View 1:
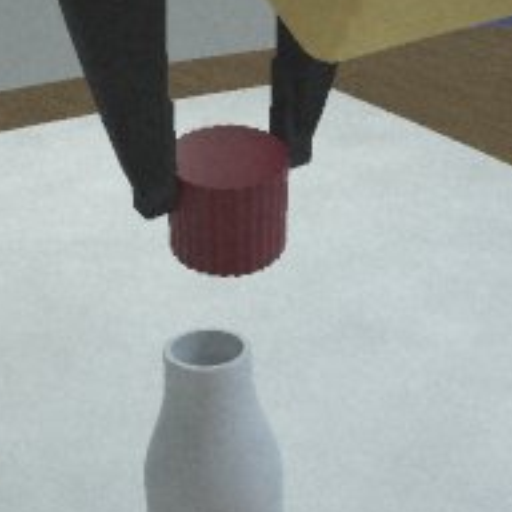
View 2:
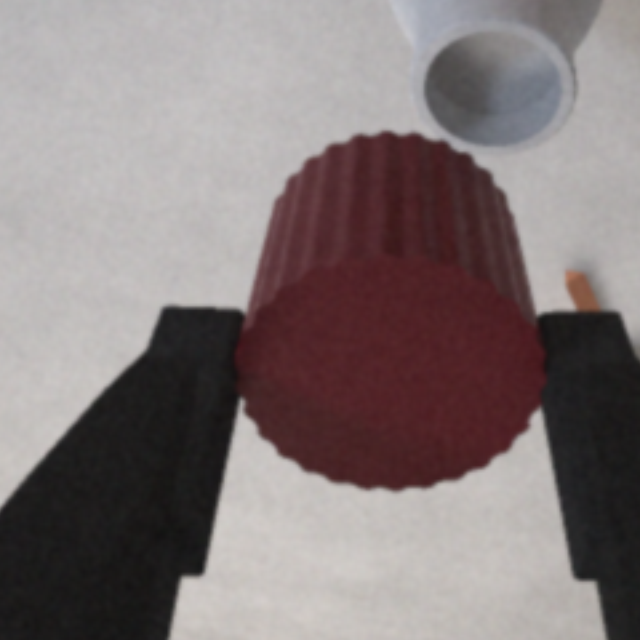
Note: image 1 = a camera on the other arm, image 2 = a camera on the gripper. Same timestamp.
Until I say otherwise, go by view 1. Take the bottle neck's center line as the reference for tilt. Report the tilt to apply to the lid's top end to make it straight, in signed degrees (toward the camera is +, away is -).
-13.7°

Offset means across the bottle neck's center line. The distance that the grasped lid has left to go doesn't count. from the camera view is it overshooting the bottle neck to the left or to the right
to the right

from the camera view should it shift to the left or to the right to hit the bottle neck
to the left

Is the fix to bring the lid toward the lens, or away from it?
Toward the lens, 12.9 mm.

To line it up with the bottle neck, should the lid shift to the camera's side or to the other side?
the camera's side
